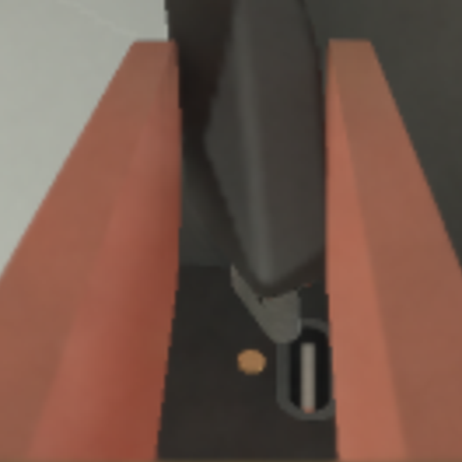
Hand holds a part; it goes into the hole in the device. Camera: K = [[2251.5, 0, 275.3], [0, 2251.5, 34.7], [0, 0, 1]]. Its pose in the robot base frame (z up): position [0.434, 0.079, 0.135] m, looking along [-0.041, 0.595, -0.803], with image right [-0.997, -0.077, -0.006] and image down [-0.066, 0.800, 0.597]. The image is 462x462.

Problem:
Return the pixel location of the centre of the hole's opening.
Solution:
[309, 368]

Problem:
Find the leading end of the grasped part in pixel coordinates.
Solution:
[266, 309]

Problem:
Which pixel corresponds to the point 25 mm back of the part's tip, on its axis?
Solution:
[241, 37]

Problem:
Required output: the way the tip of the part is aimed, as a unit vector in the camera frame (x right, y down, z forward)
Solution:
[0.07, 0.81, 0.59]

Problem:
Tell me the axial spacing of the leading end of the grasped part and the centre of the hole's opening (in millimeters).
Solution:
6 mm

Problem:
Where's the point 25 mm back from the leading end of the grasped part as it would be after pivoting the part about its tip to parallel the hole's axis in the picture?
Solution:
[305, 40]

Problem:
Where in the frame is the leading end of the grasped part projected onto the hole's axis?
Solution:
[318, 312]

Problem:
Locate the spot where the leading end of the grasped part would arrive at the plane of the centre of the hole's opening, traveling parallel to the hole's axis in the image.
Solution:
[258, 365]

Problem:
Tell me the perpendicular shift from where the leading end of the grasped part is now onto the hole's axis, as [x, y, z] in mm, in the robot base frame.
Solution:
[-3.8, 0.1, -0.1]

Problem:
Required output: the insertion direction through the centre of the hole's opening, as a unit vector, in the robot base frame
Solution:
[0.03, 1.00, 0.00]

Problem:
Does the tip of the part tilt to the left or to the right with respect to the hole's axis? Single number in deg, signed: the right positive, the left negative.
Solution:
+10

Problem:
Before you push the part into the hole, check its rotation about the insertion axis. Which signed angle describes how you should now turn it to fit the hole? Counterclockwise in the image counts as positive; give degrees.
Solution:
-26°

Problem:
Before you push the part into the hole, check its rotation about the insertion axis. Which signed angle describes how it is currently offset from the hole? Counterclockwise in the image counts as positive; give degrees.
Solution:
+26°

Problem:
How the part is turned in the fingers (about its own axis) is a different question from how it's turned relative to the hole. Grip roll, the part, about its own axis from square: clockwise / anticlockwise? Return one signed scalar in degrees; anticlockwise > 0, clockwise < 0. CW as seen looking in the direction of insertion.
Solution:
+26

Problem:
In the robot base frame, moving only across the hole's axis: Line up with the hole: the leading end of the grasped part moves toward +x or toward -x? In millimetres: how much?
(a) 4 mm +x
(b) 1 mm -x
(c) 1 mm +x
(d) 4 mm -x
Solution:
d

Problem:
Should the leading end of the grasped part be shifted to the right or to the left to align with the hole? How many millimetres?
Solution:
right, 4 mm

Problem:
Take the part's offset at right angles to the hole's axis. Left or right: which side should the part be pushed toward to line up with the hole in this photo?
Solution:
right
